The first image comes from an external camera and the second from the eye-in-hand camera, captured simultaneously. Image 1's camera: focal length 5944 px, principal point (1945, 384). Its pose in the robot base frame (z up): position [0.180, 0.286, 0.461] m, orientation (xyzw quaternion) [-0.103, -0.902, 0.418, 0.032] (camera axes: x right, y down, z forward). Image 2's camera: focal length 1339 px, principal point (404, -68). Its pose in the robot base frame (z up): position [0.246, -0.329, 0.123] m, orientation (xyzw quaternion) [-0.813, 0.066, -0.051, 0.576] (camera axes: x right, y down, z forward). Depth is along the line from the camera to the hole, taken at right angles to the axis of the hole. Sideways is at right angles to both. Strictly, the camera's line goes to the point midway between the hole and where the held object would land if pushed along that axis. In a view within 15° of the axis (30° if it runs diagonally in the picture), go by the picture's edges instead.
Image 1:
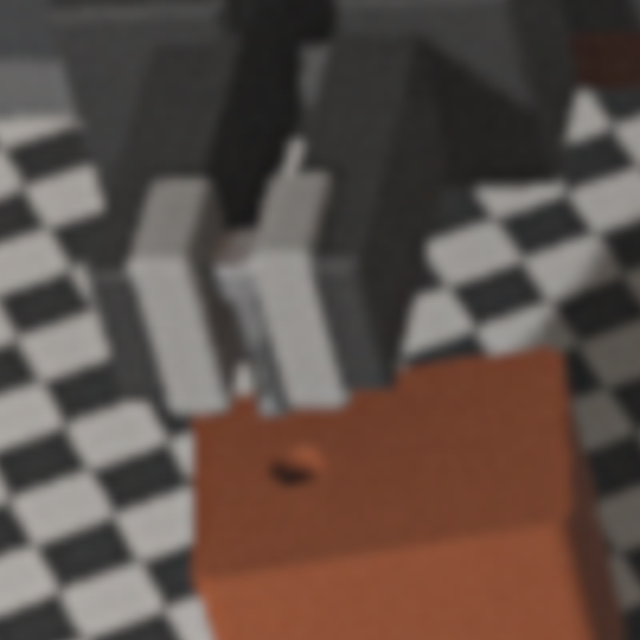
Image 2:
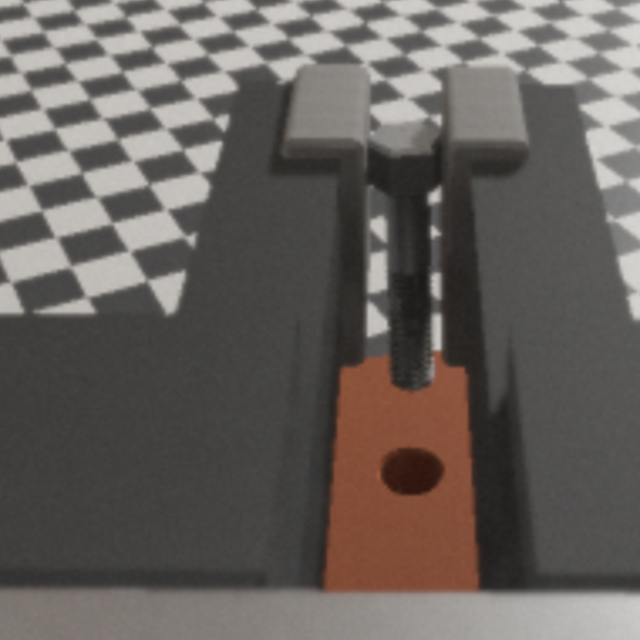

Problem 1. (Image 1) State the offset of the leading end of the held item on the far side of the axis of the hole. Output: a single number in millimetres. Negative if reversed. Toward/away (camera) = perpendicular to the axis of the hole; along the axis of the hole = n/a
-1
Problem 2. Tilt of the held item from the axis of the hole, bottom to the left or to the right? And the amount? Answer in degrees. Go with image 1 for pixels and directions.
0°
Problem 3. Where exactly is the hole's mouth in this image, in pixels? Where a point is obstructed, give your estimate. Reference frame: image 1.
(296, 467)
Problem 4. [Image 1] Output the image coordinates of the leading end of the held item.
(277, 405)
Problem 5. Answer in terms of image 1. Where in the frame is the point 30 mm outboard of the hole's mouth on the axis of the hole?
(237, 254)
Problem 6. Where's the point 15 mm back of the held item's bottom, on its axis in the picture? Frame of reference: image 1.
(250, 305)
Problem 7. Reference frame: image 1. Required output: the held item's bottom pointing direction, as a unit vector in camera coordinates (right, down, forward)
[-0.01, 0.71, 0.70]
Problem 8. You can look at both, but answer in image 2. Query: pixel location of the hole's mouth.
(410, 470)
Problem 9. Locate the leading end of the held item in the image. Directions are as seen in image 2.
(411, 379)
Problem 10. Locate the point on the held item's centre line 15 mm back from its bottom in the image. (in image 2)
(407, 223)
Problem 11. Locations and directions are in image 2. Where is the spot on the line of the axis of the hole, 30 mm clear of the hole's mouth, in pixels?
(414, 174)
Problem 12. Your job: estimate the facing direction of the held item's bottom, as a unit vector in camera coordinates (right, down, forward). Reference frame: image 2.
[0.02, 0.97, 0.26]
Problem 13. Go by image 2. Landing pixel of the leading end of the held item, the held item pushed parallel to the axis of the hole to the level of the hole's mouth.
(410, 466)
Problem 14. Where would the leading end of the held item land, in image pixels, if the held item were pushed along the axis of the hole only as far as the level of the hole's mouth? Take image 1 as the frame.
(295, 470)
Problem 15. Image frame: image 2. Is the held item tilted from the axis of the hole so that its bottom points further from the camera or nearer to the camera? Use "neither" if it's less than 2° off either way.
nearer
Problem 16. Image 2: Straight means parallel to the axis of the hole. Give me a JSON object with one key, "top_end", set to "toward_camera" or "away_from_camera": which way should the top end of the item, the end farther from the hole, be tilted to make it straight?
{"top_end": "toward_camera"}
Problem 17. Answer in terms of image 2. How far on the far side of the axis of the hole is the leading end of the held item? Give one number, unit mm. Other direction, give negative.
1
